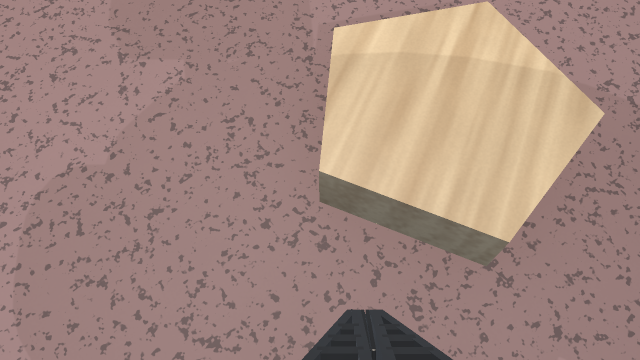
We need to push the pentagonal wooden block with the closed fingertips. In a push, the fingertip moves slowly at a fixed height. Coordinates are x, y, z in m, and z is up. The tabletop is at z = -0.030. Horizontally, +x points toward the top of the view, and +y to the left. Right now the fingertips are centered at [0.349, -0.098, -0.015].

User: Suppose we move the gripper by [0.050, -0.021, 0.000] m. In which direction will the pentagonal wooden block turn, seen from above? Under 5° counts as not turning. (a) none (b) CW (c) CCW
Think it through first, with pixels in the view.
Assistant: The push goes from [364, 337] to [430, 154].
In the view, it goes mostly up.
The center of mass is at [442, 121]. Projected to the push's height, it's at [446, 111].
The push's line passes through the center of mass.
Pushing up, through the center of mass, slides it with almost no turn.
Answer: a

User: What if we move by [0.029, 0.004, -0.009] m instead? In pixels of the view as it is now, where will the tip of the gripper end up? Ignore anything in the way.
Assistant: [342, 236]

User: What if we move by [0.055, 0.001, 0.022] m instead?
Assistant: [358, 93]
